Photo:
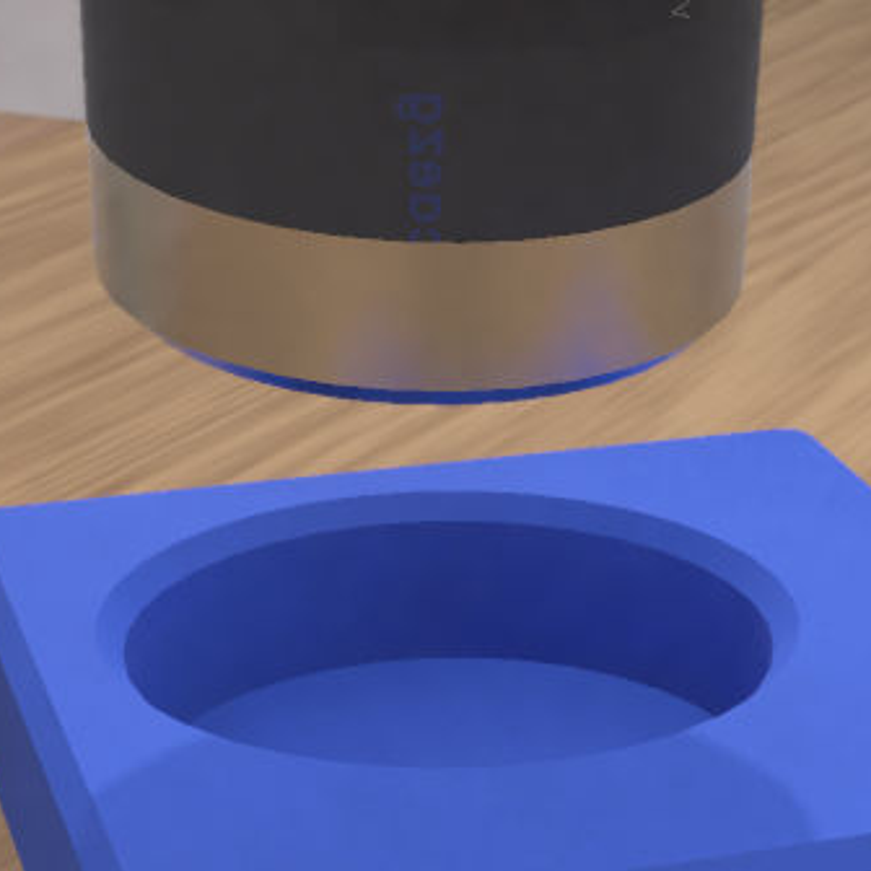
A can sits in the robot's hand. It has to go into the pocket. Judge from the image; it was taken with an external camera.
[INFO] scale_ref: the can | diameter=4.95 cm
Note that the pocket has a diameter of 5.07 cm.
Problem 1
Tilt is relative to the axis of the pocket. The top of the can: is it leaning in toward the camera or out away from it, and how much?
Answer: In toward the camera, 6 degrees
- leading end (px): (422, 280)
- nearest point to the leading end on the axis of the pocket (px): (447, 315)
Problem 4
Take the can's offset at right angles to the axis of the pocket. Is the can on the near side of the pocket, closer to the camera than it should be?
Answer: No
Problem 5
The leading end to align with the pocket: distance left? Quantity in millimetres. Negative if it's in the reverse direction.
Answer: -2
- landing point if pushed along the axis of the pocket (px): (428, 572)
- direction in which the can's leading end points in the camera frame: [-0.07, 0.85, 0.52]
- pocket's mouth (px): (451, 615)
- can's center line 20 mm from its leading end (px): (425, 27)
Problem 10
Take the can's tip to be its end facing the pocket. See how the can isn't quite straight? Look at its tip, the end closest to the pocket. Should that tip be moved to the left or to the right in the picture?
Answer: Right
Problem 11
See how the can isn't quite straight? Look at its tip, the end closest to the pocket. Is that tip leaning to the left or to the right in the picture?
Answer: Left
